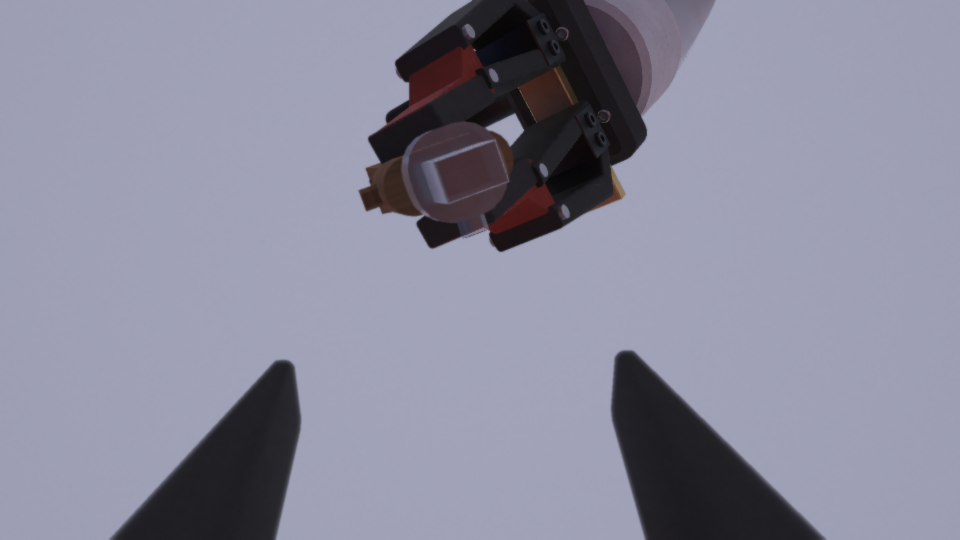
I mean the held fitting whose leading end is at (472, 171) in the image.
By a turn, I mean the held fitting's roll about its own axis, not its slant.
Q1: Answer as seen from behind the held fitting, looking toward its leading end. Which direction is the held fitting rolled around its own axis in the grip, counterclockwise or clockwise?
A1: Counterclockwise
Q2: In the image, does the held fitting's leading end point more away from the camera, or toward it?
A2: Toward
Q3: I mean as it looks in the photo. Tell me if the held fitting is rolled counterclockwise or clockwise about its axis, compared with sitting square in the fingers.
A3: Clockwise
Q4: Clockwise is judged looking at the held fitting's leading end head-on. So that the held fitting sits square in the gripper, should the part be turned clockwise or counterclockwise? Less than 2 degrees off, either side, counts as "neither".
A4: Counterclockwise
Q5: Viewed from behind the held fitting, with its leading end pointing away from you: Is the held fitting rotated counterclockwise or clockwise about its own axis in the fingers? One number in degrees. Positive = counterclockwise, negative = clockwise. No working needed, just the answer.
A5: 10
